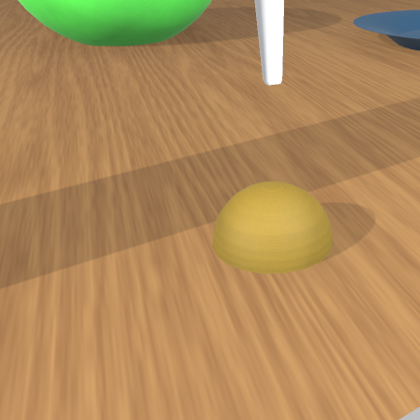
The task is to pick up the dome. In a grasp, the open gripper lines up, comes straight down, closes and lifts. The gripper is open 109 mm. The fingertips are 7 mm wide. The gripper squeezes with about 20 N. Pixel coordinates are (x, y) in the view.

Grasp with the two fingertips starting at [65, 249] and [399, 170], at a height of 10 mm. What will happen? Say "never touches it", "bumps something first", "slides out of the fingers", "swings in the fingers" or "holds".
slides out of the fingers
